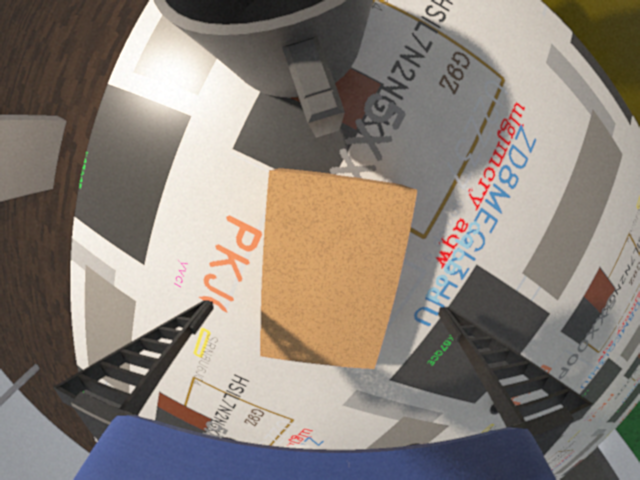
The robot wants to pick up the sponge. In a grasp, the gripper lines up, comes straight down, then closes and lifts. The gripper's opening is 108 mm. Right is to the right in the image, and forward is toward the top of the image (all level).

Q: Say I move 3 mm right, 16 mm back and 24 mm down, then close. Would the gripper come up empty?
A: No.
